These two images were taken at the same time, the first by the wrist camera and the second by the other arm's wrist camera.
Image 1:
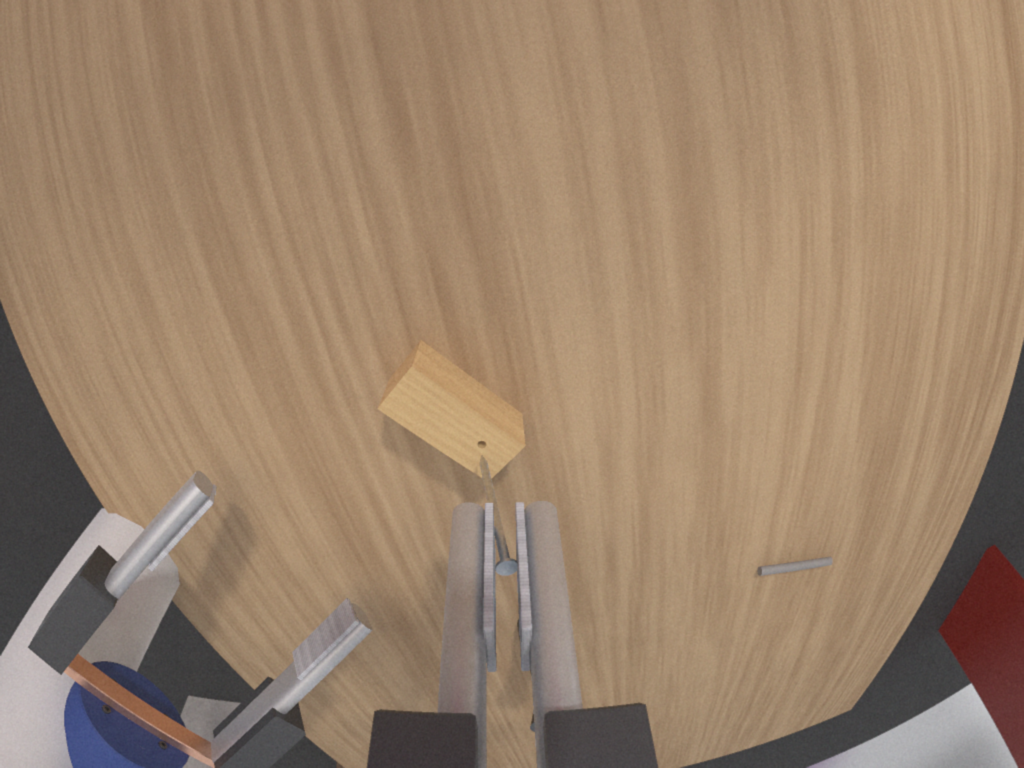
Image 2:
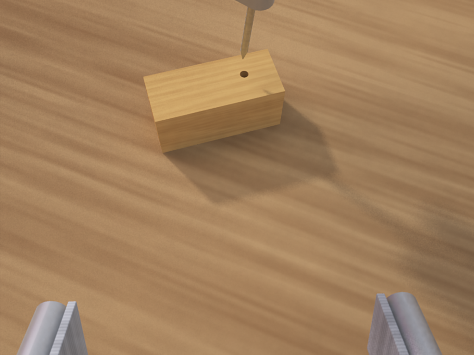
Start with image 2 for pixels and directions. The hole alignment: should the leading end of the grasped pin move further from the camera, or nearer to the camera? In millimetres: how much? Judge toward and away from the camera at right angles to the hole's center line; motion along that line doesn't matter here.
Nearer, 0.7 mm
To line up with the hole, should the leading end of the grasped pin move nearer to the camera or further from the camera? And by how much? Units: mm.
Nearer, 0.7 mm
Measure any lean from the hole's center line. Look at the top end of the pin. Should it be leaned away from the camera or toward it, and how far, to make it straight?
Toward the camera, 6 degrees
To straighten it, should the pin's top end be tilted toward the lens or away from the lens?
Toward the lens, 6 degrees.
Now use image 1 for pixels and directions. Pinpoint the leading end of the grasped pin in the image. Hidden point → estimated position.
(481, 455)
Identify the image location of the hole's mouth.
(481, 444)
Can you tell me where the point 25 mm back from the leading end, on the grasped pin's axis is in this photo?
(491, 500)
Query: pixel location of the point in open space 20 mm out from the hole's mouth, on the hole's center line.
(480, 476)
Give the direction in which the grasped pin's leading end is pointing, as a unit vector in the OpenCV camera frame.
[-0.18, -0.48, 0.86]
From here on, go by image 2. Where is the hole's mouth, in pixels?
(244, 74)
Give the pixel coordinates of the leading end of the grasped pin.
(242, 58)
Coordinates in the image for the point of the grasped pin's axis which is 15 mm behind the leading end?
(247, 29)
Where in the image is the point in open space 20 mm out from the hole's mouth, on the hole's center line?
(245, 40)
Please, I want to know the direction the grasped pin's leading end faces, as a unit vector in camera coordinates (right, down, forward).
[-0.11, 0.54, 0.83]
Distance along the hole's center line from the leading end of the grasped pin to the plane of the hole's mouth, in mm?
8.6 mm
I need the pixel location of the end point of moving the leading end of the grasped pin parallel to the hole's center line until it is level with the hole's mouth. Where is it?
(242, 72)
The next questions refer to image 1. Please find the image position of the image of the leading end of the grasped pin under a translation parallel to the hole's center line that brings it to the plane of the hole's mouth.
(482, 442)
